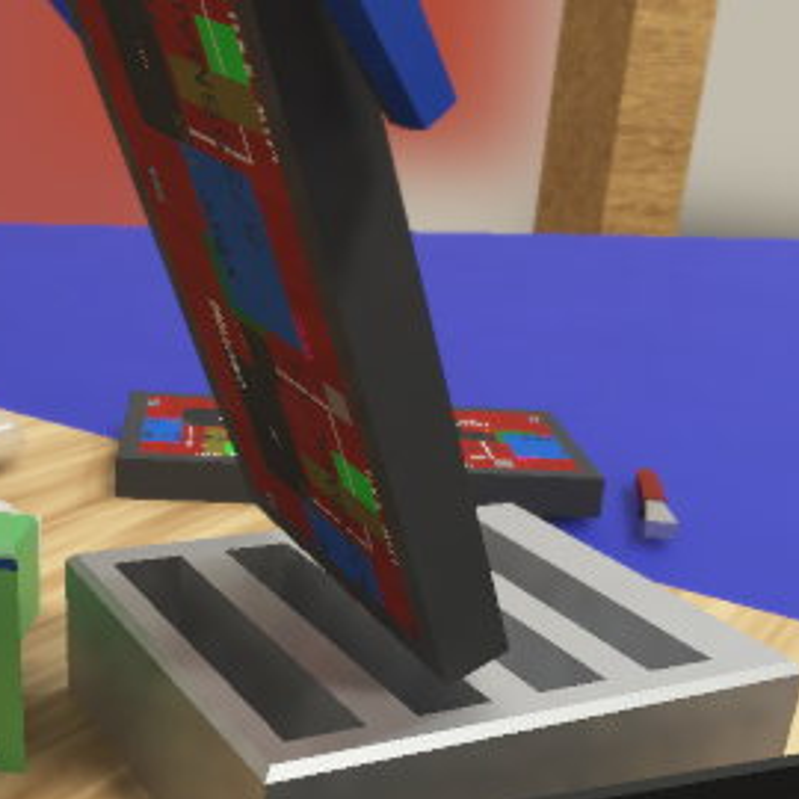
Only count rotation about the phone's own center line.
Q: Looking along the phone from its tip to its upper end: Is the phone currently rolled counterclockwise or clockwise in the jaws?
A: counterclockwise

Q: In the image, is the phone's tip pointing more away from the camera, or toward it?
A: away
